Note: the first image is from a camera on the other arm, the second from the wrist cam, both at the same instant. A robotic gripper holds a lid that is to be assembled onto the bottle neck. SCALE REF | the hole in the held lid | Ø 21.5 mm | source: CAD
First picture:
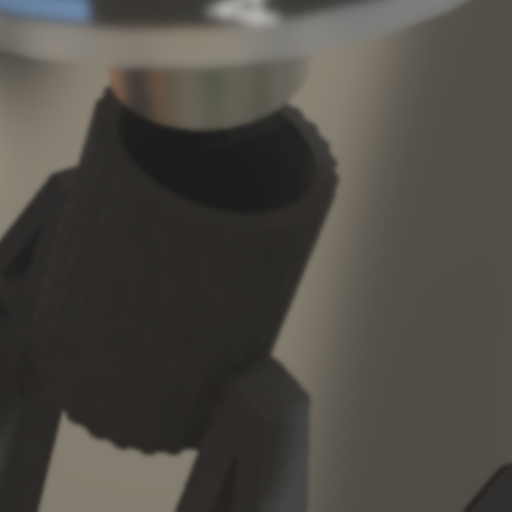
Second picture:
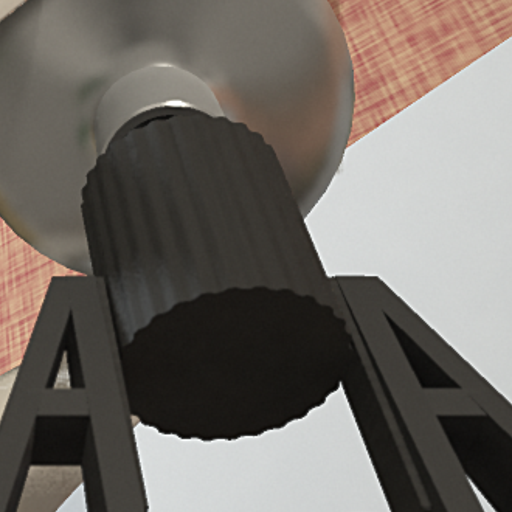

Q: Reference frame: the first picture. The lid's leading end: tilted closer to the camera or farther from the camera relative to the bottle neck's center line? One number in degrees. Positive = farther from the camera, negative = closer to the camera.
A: 6
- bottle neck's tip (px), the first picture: (208, 61)
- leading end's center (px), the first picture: (217, 140)
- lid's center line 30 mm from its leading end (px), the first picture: (145, 349)
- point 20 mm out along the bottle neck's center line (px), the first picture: (217, 207)
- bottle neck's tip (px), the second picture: (169, 168)
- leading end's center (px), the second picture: (180, 193)
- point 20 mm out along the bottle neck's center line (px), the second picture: (186, 225)
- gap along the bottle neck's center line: 10.9 mm
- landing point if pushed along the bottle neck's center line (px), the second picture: (171, 164)
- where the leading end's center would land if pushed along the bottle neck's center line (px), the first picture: (213, 58)
